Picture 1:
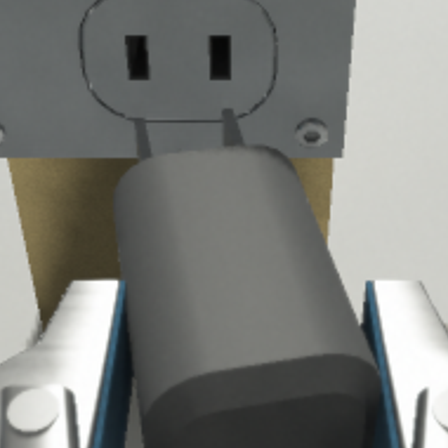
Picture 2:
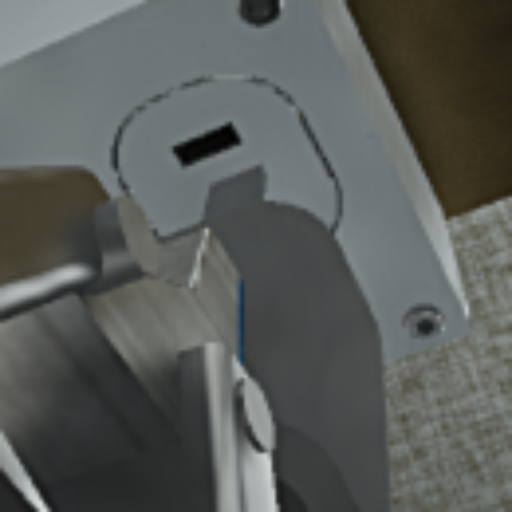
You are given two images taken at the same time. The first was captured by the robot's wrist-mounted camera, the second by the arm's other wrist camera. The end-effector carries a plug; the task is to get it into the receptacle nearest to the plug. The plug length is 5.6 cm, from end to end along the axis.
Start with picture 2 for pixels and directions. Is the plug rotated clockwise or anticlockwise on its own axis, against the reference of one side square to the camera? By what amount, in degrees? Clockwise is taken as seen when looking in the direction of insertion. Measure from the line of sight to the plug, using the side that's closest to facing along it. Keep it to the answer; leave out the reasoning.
31 degrees anticlockwise
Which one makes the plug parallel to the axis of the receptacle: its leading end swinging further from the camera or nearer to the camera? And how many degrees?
10 degrees nearer
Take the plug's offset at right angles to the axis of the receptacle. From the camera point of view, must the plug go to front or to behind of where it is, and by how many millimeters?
To behind, 3.0 mm
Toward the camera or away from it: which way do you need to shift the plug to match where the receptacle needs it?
Away
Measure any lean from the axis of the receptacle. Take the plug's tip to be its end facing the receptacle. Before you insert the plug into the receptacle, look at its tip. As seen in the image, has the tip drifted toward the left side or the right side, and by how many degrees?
The right side, 5 degrees
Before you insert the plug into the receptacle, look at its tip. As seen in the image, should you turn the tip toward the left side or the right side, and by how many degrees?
The left side, 5 degrees
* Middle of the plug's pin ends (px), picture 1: (184, 130)
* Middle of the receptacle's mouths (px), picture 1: (178, 58)
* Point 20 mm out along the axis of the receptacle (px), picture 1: (170, 134)
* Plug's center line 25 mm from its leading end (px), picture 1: (213, 243)
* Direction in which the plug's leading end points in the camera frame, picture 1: [-0.20, -0.59, 0.79]
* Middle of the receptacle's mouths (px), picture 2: (229, 184)
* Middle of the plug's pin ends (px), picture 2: (262, 225)
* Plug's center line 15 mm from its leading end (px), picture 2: (254, 291)
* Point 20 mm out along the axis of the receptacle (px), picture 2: (232, 288)
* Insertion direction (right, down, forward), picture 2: [-0.02, -0.58, 0.81]
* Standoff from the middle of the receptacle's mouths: 12.7 mm
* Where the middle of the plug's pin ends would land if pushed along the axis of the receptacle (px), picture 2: (258, 162)
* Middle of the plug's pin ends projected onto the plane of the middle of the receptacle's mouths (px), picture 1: (188, 83)
